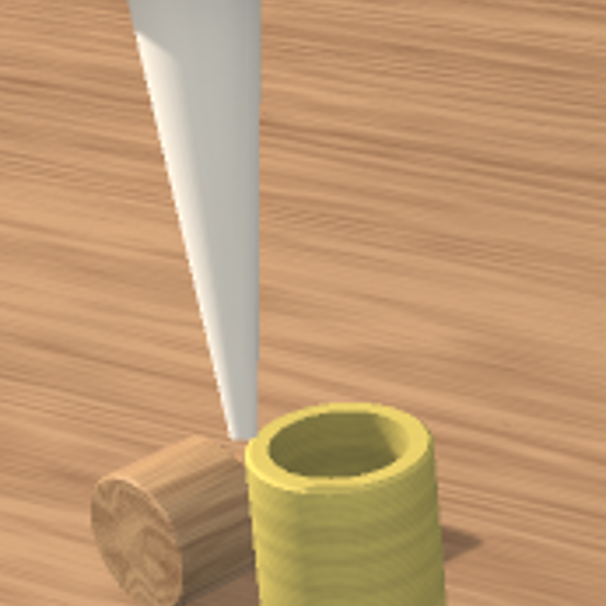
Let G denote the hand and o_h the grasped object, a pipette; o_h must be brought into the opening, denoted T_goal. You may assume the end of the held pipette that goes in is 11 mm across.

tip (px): [244, 438]
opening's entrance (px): [338, 444]
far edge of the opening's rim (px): [334, 411]
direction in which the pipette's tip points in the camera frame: [0.13, 0.99, 0.10]
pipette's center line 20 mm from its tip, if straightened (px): [220, 216]
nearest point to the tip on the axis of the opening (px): [334, 400]
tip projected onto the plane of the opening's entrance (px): [248, 482]
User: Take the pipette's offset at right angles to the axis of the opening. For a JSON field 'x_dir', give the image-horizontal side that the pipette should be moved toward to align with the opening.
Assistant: right
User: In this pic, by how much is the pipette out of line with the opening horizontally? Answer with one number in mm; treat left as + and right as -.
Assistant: +7.6 mm
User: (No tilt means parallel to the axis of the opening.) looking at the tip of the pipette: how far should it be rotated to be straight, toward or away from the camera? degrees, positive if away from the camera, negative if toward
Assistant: +20.5°
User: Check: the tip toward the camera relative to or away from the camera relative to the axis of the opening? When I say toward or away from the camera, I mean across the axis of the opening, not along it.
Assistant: toward
